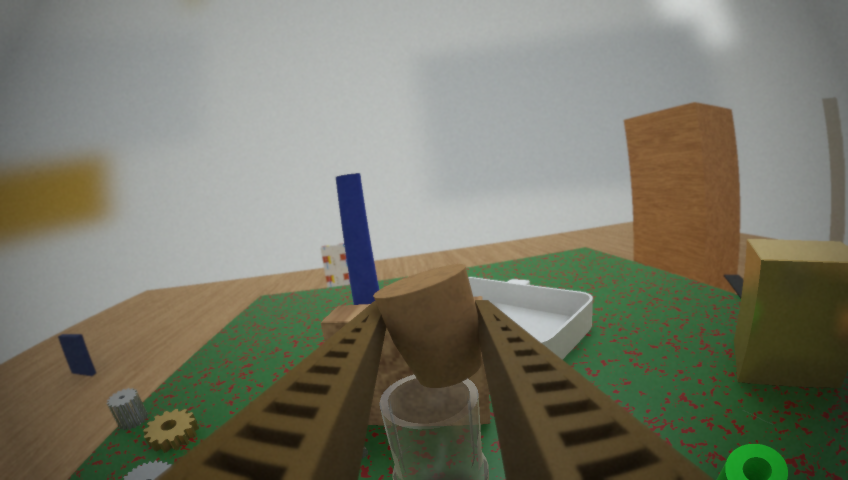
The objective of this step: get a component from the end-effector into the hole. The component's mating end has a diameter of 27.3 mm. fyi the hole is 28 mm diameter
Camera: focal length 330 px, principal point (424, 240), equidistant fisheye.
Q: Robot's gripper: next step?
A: Tilt the component's top 10.9° right and 5.7° toward the camera, pivoting on its lower end. Shift the component 0.81 cm left and 0.11 cm away from the camera. Then slide it straight in.
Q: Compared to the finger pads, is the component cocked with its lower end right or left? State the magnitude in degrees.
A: Right, 17.5°
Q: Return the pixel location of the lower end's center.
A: (449, 370)
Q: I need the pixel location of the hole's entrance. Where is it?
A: (428, 397)
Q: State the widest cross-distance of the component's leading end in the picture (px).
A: 65 px
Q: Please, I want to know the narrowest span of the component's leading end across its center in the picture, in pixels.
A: 28 px
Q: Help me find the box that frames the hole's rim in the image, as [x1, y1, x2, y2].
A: [387, 375, 470, 423]
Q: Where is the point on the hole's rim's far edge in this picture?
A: (427, 375)
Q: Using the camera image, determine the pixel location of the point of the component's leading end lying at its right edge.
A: (481, 359)
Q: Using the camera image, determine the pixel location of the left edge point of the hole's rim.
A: (387, 401)
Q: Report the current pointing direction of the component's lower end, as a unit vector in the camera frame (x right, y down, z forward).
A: [0.31, 0.95, 0.05]
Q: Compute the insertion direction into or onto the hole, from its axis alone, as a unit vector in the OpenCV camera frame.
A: [0.13, 0.98, 0.15]
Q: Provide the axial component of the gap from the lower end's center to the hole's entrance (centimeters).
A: 1.05 cm
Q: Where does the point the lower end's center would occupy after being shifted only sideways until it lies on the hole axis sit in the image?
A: (424, 371)
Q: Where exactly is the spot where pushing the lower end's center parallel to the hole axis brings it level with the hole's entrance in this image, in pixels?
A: (452, 395)
